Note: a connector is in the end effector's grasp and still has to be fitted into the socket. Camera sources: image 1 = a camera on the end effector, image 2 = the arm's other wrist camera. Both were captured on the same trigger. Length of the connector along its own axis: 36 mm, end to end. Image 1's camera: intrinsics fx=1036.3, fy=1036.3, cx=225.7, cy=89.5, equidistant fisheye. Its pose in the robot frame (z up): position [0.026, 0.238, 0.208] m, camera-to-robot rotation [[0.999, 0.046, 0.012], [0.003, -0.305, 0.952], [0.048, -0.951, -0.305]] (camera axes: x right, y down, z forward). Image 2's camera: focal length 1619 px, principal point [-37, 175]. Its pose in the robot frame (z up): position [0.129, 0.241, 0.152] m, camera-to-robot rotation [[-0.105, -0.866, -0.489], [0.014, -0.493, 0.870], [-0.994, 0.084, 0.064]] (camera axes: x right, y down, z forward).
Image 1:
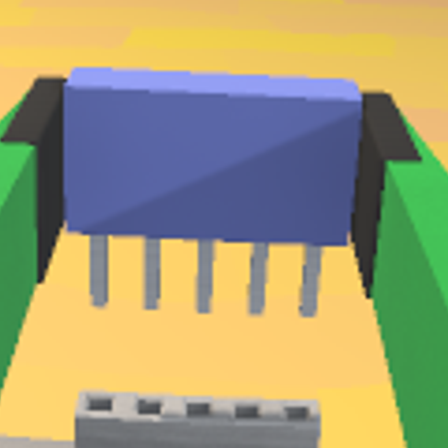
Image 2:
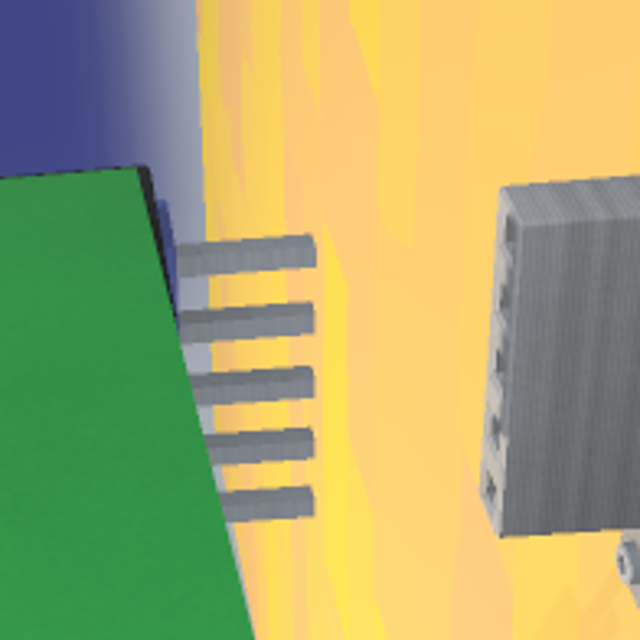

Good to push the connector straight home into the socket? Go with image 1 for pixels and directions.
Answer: Yes. It's lined up and straight, so slide it straight in.
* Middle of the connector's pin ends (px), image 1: [203, 308]
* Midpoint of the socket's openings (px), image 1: [198, 407]
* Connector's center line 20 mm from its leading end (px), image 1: [208, 189]
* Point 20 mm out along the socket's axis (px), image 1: [203, 301]
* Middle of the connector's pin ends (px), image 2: [313, 381]
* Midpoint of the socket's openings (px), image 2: [496, 369]
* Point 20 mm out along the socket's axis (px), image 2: [299, 384]
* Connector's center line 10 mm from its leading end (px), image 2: [215, 388]
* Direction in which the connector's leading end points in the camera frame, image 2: [0.99, -0.08, -0.06]
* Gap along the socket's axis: 19 mm
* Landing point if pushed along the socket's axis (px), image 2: [496, 367]
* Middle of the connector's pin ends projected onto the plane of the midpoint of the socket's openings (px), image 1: [199, 407]
